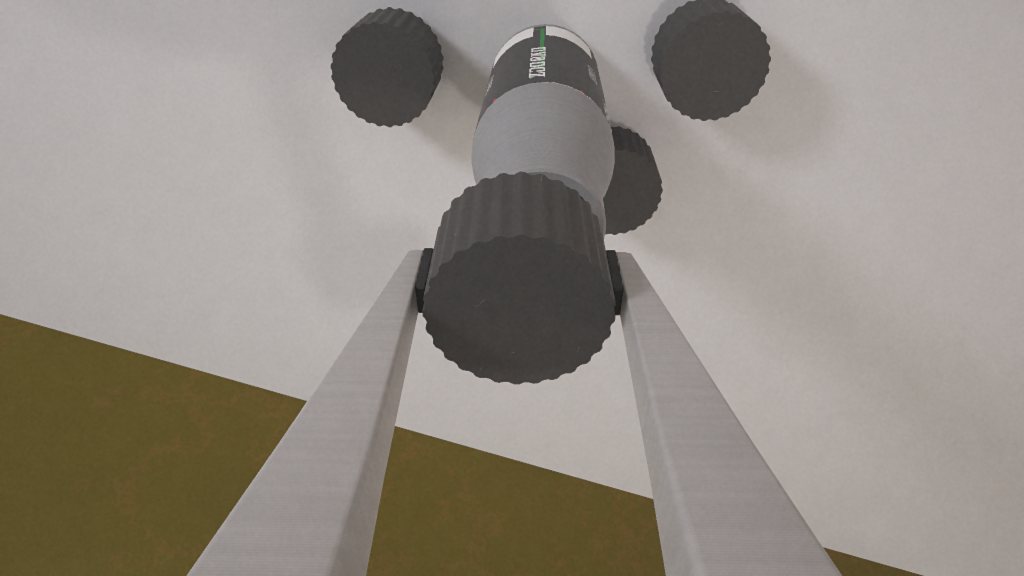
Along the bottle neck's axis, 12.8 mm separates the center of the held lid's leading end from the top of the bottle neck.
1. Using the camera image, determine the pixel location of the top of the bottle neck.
[540, 229]

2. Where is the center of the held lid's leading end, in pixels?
[519, 247]

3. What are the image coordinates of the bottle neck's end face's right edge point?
[603, 232]

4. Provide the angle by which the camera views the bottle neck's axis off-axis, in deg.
30°

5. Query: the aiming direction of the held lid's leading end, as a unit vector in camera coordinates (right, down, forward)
[0.02, -0.60, 0.80]

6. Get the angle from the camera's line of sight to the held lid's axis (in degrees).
33°

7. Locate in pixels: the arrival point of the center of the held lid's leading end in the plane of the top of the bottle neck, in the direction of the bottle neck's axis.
[521, 223]

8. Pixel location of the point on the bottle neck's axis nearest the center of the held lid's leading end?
[540, 253]

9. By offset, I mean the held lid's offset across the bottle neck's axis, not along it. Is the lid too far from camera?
No

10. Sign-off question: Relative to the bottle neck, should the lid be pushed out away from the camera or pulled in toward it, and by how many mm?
Out away from the camera, 1.7 mm

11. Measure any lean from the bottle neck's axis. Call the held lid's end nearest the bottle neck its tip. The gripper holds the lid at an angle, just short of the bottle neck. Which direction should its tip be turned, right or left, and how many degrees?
Right, 2 degrees

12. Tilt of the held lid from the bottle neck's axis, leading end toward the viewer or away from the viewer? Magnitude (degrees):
toward, 2°

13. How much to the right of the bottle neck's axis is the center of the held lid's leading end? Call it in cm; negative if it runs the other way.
-0.55

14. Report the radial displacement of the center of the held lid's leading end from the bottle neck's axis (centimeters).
0.57 cm
